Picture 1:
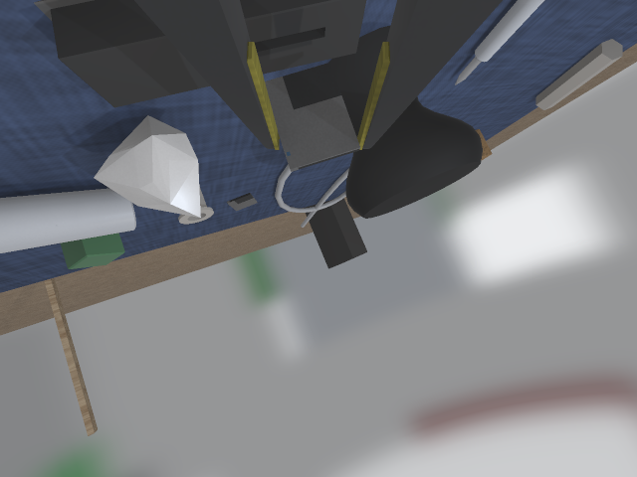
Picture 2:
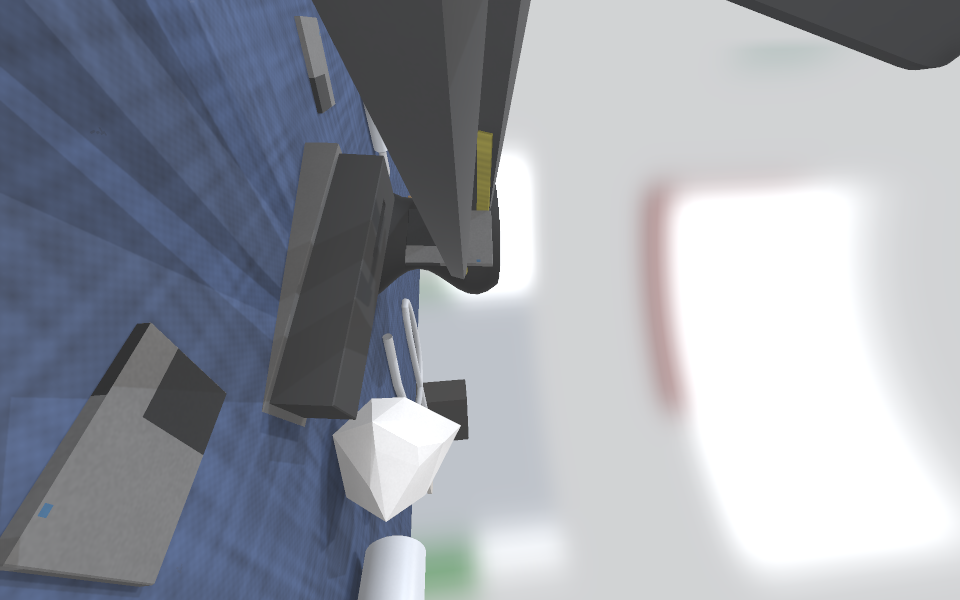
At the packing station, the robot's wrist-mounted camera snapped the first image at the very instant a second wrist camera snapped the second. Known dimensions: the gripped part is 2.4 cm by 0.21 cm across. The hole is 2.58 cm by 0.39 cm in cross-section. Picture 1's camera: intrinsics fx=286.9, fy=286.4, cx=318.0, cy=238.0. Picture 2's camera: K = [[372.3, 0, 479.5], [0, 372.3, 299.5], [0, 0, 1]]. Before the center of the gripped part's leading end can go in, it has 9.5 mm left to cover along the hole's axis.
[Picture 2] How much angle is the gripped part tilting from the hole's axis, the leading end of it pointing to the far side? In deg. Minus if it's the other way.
-3
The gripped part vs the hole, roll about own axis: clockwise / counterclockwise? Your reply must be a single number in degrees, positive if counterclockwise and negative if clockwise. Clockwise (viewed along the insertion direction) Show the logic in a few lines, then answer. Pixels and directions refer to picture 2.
Across its leading end, its midline runs from (405, 263) to (409, 210)
Matched to the hole, that would run from (404, 263) to (409, 211)
So it's rolled about 1° counterclockwise
Answer: 1
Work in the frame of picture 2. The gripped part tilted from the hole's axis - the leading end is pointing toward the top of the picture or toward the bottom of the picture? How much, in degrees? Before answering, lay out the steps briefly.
Leading end at (407, 236)
30 mm back along its center line: (486, 237)
If it were straight, that would be at (486, 240)
The difference has a component of 2.5 px toward the top of the picture
At about 2.67 px/mm, that's 2.5 / 2.67 = 0.9 mm
Its back end leans asin(0.9 / 30) = 2° that way, so its leading end points toward the bottom of the picture
Answer: 2° down
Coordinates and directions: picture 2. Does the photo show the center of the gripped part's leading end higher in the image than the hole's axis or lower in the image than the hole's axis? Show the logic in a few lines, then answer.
Leading end at (407, 236), hole at (379, 229)
Gap along the axis ≈ 9.5 mm
Pushed straight in, it lands at (381, 235)
Its miss has a component of 6.0 px toward the bottom of the picture
Scale that way ≈ 2.74 px/mm
Offset = 6.0 / 2.74 = 2.2 mm
Answer: Lower
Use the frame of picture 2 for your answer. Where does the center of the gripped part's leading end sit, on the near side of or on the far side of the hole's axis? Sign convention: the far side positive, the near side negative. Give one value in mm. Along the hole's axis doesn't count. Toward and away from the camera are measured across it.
3.3
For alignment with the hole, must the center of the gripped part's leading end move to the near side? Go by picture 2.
Yes
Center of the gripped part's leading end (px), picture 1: (295, 74)
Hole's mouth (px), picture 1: (287, 40)
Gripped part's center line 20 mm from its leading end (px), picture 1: (314, 127)
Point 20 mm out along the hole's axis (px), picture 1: (302, 94)
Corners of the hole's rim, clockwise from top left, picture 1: (248, 43), (325, 26), (324, 36), (250, 53)
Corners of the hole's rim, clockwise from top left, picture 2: (383, 198), (385, 205), (375, 261), (372, 255)
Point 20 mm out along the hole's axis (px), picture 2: (434, 231)
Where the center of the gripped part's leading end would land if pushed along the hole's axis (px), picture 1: (289, 49)
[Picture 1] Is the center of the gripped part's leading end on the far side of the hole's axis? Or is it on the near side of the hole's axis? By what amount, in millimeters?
3.9 mm to the far side
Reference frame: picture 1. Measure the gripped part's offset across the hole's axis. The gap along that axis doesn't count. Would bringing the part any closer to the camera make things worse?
No
